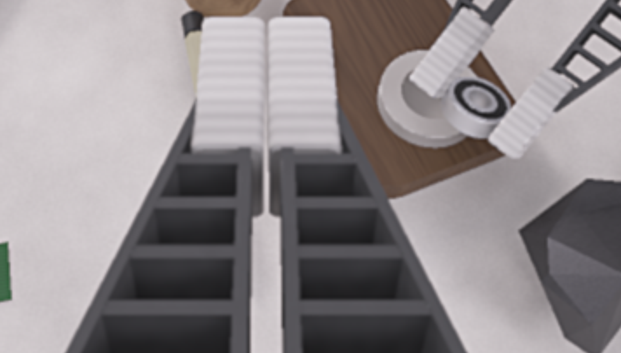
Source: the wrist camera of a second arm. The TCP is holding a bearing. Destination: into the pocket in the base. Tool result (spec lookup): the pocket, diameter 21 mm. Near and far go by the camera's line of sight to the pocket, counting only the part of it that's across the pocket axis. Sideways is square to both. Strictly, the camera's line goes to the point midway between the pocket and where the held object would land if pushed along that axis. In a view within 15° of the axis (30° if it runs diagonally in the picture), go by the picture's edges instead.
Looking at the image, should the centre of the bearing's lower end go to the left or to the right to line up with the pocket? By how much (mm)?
14.3 mm left
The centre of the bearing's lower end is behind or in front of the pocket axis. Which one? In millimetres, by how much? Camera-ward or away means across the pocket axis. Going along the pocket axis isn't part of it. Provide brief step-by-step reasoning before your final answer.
Leading end at (471, 113), pocket at (432, 92)
Gap along the axis ≈ 11.9 mm
Pushed straight in, it lands at (463, 132)
Its miss has a component of 25.6 px toward the viewer
Scale that way ≈ 2.52 px/mm
Offset = 25.6 / 2.52 = 10.2 mm
Answer: 10.2 mm in front
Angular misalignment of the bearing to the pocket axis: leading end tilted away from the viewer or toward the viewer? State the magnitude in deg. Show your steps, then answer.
If it were straight, the bearing would be seen about 34° from end-on
It's seen about 53° from end-on
Its top leans 53 - 34 = 19° away from the viewer, so its leading end points toward the viewer
Answer: 19° toward
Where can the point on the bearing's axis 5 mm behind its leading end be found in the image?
(478, 102)
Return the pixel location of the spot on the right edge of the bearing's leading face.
(502, 128)
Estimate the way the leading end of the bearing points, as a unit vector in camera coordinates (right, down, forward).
[-0.23, 0.71, 0.67]
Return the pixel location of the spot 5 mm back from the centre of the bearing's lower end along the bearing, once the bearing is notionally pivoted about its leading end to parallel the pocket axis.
(475, 105)
